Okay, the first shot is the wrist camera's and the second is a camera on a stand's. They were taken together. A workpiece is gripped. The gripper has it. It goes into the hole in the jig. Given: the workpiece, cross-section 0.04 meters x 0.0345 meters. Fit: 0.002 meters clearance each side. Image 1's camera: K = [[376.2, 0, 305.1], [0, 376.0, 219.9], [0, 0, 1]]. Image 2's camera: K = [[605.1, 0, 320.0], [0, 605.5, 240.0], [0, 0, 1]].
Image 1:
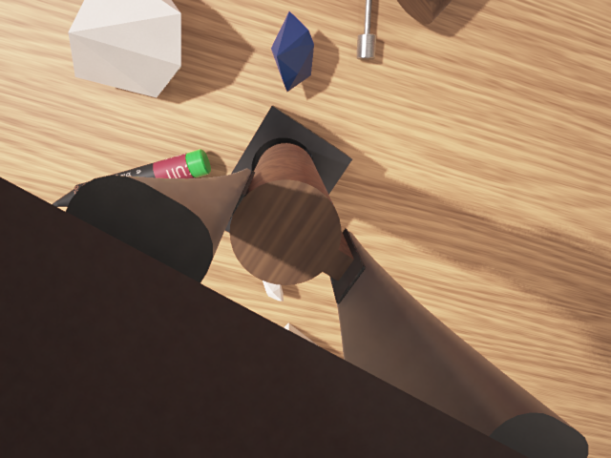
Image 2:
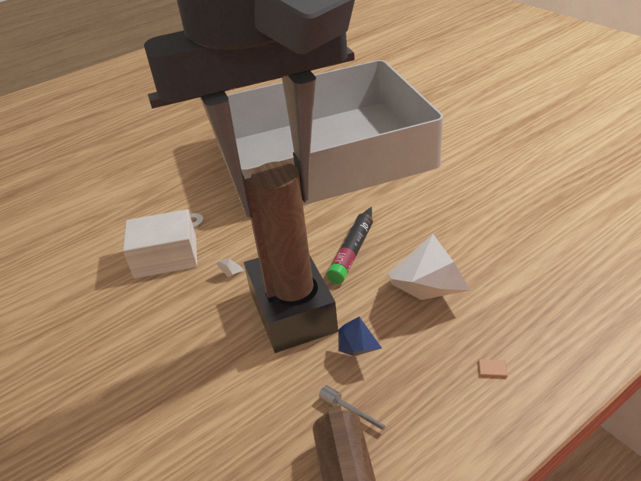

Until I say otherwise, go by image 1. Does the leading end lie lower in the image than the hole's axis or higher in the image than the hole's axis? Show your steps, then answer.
Leading end at (285, 172), hole at (283, 170)
Gap along the axis ≈ 3.9 mm
Pushed straight in, it lands at (285, 171)
Its miss has a component of 1.5 px toward the bottom of the picture
Scale that way ≈ 1.65 px/mm
Offset = 1.5 / 1.65 = 0.9 mm
Answer: Lower

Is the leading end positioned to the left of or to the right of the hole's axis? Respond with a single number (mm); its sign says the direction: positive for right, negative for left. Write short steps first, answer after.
Leading end at (285, 172), hole at (283, 170)
Gap along the axis ≈ 3.9 mm
Pushed straight in, it lands at (285, 171)
Its miss has a component of 2.4 px right
Scale that way ≈ 1.66 px/mm
Offset = 2.4 / 1.66 = 1.4 mm
Answer: 1.4

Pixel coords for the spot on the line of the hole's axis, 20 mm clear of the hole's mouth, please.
(283, 176)

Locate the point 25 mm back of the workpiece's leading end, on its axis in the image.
(285, 180)

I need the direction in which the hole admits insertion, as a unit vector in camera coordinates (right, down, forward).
[-0.05, -0.29, 0.96]

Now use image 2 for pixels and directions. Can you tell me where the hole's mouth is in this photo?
(295, 288)

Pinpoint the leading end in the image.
(292, 286)

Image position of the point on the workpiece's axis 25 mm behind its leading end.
(289, 264)

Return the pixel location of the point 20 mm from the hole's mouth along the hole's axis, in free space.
(292, 271)

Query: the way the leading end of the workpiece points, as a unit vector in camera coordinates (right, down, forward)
[0.08, 0.76, 0.65]

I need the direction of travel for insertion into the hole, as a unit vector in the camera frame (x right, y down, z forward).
[0.08, 0.76, 0.65]

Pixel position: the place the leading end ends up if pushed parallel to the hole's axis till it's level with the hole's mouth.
(293, 289)
